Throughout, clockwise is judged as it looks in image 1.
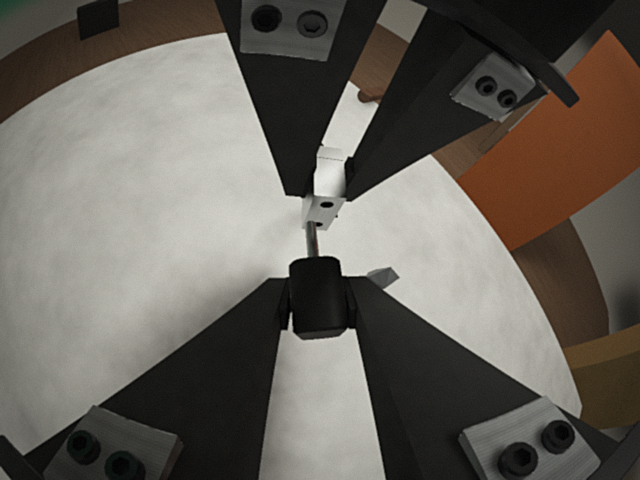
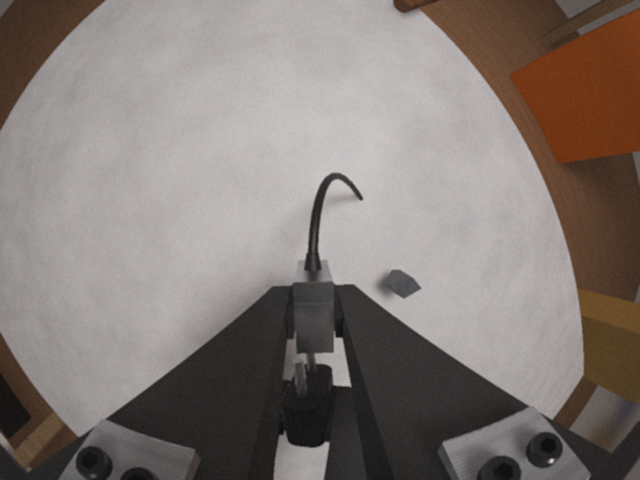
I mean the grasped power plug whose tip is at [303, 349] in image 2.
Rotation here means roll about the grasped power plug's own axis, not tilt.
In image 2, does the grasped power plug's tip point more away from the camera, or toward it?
toward
